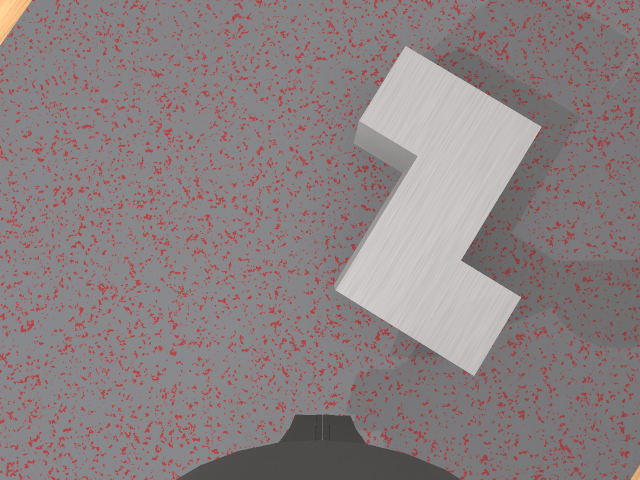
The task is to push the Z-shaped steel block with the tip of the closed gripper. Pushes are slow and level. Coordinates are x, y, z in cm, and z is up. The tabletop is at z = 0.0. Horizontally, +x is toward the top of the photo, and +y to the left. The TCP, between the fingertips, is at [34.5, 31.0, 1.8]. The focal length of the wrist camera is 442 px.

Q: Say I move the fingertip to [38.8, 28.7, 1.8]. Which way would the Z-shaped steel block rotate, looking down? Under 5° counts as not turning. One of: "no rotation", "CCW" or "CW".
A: no rotation

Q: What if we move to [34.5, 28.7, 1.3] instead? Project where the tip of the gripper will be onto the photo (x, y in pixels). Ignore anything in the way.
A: [398, 424]

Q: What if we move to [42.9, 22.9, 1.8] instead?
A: [592, 147]
